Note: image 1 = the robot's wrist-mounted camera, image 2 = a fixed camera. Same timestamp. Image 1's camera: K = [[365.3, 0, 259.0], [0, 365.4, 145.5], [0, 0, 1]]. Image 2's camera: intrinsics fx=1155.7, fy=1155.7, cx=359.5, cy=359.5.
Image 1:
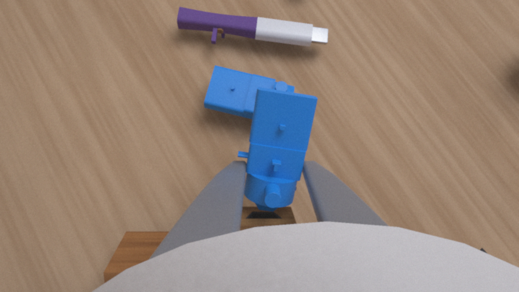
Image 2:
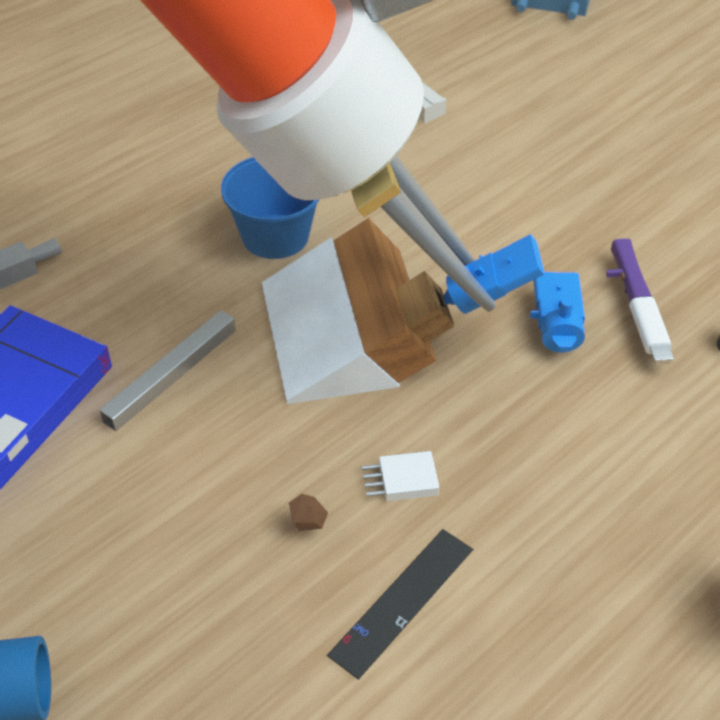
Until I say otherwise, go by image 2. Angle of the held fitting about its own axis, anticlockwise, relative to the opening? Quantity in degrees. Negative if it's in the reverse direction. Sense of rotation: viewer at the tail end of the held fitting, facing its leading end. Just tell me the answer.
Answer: -4
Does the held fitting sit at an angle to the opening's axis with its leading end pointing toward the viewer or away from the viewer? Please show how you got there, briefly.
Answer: If it were straight, the held fitting would be seen about 78° from end-on
It's seen about 72° from end-on
Its tail end leans 78 - 72 = 6° toward the viewer, so its leading end points away from the viewer
Final answer: away
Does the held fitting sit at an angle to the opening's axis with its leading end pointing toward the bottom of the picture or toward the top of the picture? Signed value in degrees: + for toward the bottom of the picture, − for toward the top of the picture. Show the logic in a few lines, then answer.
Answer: Leading end at (445, 300)
50 mm back along its center line: (534, 255)
If it were straight, that would be at (532, 247)
The difference has a component of 7.9 px toward the bottom of the picture
At about 2.09 px/mm, that's 7.9 / 2.09 = 3.8 mm
Its tail end leans asin(3.8 / 50) = 4° that way, so its leading end points toward the top of the picture
Final answer: -4
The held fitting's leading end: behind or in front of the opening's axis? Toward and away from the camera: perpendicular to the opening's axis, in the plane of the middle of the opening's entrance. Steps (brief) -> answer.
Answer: Image 2: leading end at (445, 300), opening at (439, 298)
Image 1: leading end at (265, 209), opening at (263, 215)
Let g be the gap along the axis, d the offset away from image 2's camera, and s the offset downward in image 2
s ≈ 2.4 mm
In image 2 it looks 1.6 mm out along the axis: 0.98 g + 0.21 d = 1.6
In image 1 it looks 0.9 mm across the axis (right is positive): -0.76 d + 0.65 s = 0.9
Solving: g = 1.4 mm, d = 0.9 mm
Final answer: behind
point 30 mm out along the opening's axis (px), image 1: (266, 148)
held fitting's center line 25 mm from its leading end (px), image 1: (275, 155)
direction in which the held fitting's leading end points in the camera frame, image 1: [-0.16, 0.94, 0.29]
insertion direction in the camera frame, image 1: [-0.04, 0.96, 0.29]
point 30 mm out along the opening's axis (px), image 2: (491, 266)
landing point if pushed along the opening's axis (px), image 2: (442, 302)
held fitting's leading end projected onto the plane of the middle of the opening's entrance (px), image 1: (265, 212)
